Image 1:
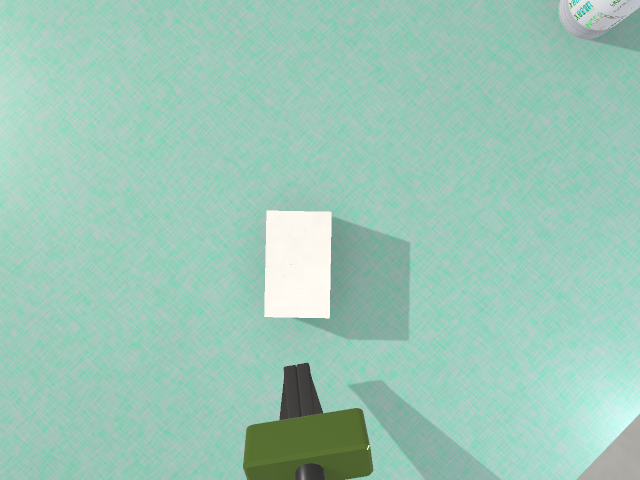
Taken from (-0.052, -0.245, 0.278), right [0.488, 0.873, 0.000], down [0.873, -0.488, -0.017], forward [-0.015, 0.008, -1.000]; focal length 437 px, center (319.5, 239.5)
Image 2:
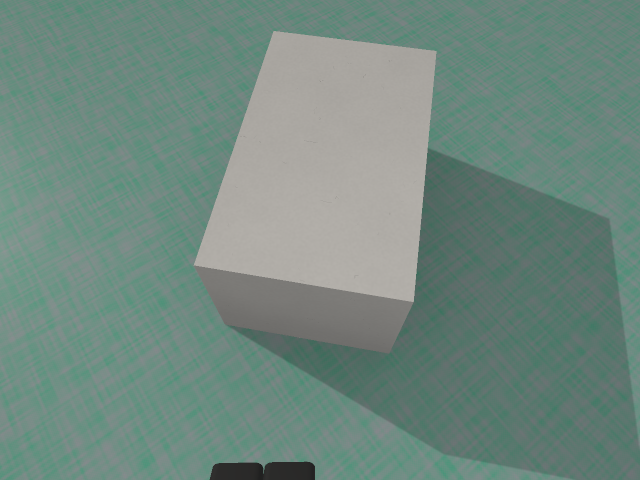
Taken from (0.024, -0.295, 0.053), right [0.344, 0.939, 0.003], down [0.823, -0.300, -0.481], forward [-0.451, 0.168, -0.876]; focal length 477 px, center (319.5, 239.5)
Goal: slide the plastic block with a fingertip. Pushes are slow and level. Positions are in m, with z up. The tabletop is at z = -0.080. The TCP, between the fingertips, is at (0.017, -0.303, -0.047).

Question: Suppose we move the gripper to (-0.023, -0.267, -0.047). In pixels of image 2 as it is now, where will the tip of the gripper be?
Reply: (362, 245)

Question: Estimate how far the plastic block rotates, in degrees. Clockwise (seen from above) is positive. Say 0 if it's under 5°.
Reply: -12
